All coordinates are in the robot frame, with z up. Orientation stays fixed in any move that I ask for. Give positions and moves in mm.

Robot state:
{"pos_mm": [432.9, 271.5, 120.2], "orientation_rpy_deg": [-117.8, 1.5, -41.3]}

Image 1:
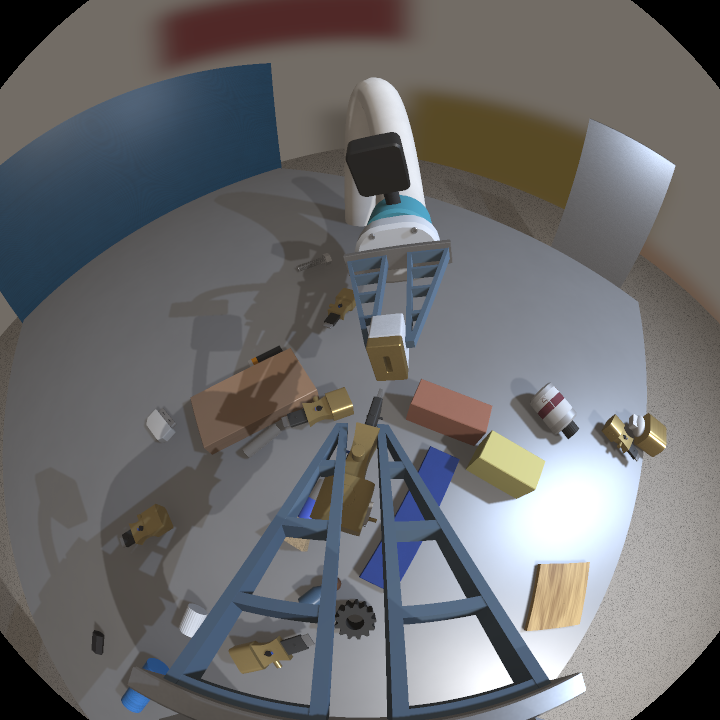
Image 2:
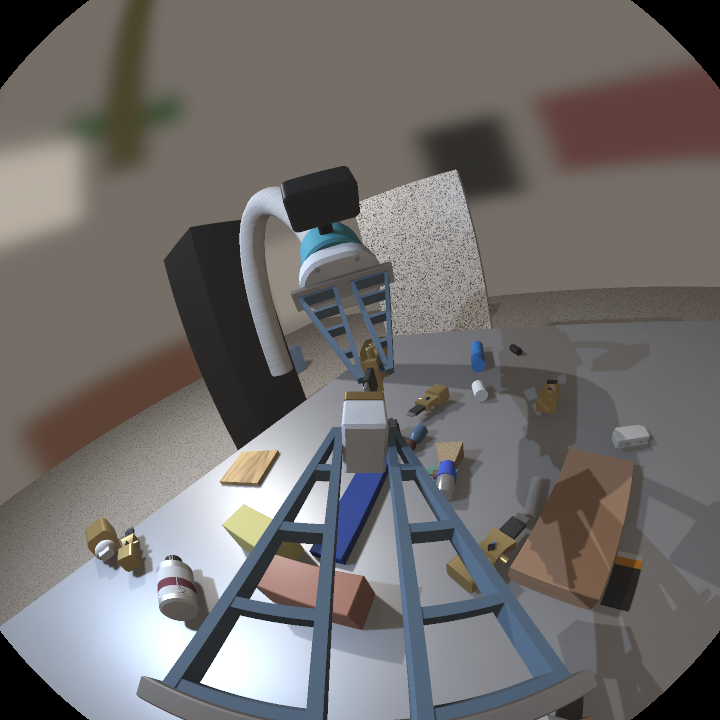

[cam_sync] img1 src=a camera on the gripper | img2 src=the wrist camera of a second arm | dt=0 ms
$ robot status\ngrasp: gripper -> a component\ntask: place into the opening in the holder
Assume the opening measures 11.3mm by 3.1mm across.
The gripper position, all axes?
[432.9, 271.5, 120.2]

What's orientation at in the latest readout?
[-117.8, 1.5, -41.3]

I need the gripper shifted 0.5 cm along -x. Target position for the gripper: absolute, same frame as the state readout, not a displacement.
[427.9, 271.5, 120.2]
